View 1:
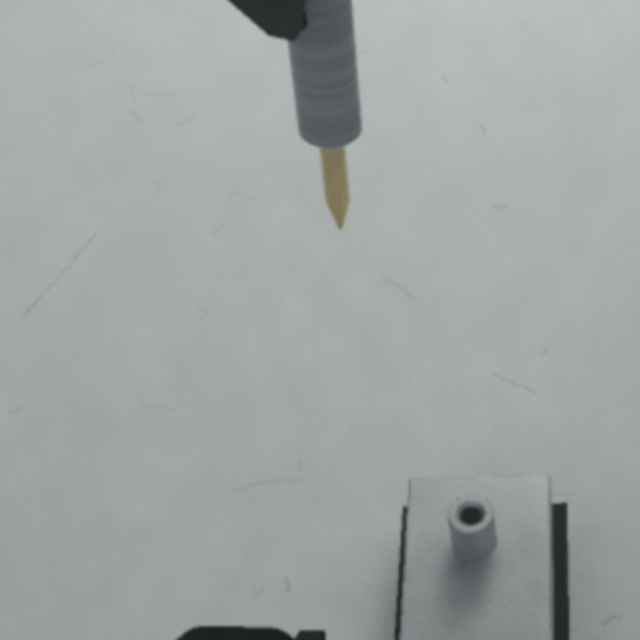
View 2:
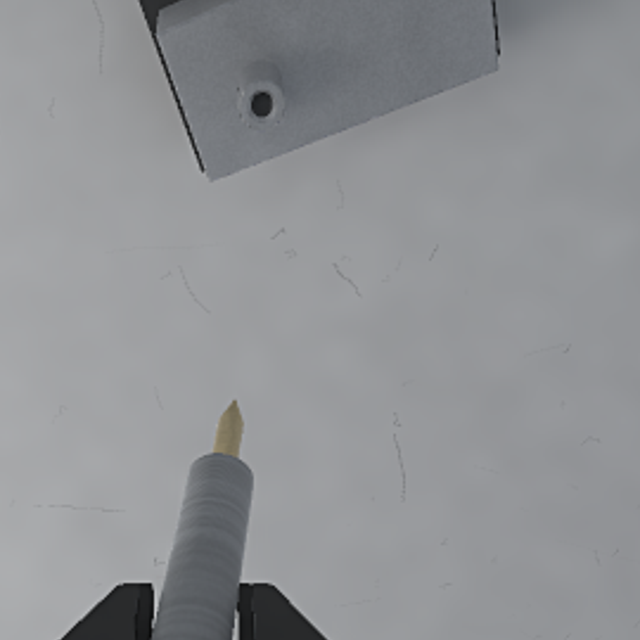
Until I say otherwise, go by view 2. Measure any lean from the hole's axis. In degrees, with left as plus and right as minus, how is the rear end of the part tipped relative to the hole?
+7°
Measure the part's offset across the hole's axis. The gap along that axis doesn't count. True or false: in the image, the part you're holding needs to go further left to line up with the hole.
False
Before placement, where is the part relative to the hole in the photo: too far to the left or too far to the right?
It's too far to the left.
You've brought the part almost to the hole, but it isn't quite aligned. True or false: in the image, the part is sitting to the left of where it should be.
True
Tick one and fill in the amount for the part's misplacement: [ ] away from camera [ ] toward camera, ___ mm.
Away from camera, 24 mm
